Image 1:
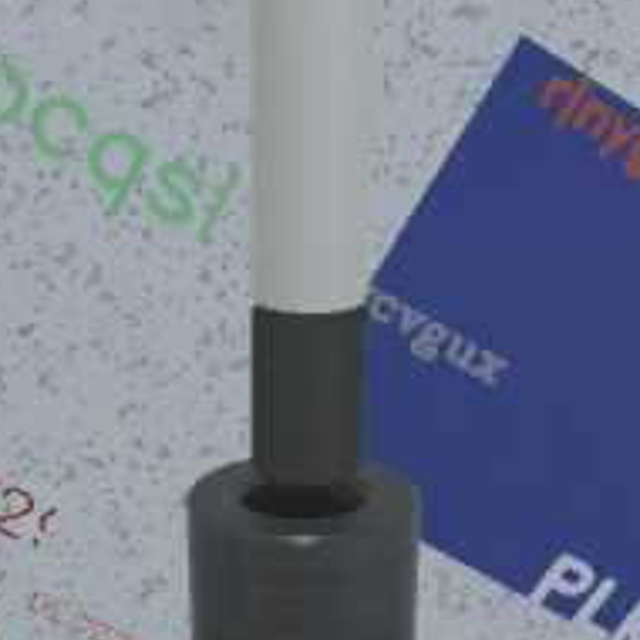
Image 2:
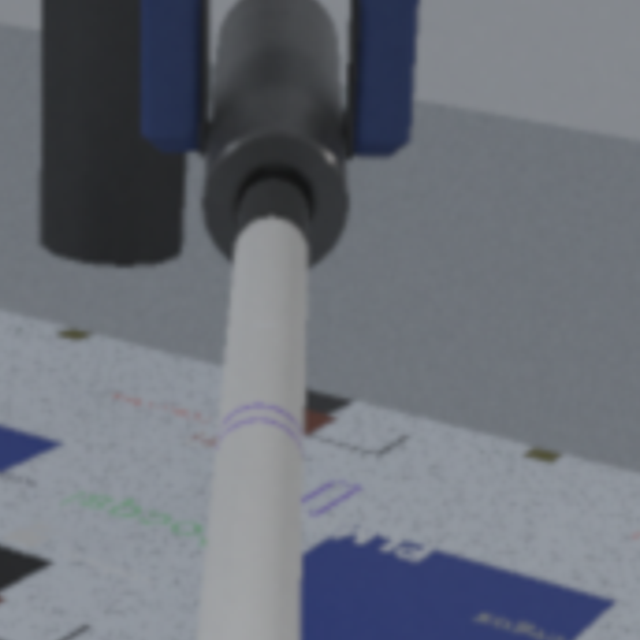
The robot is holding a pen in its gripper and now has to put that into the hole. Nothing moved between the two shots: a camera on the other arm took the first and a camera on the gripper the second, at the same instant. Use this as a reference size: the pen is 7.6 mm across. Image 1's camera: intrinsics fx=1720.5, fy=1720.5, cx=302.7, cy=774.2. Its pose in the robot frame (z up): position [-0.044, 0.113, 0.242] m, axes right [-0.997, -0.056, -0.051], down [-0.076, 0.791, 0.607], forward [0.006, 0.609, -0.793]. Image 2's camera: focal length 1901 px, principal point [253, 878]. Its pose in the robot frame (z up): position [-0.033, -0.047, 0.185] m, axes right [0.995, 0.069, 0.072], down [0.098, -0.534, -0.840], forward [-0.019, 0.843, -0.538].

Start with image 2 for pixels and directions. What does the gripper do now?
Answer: It's lined up and straight, so guide it straight in.
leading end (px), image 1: [305, 478]
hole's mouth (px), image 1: [303, 492]
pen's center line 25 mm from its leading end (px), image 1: [311, 97]
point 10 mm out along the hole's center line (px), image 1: [303, 351]
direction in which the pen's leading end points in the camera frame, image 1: [-0.02, 0.86, 0.51]
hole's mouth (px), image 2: [275, 206]
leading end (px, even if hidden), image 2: [273, 210]
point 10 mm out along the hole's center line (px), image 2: [274, 241]
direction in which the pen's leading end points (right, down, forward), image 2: [0.03, -0.64, 0.77]
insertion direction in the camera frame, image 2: [0.01, -0.64, 0.77]
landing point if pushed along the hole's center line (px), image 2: [273, 207]
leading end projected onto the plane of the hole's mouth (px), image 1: [305, 491]
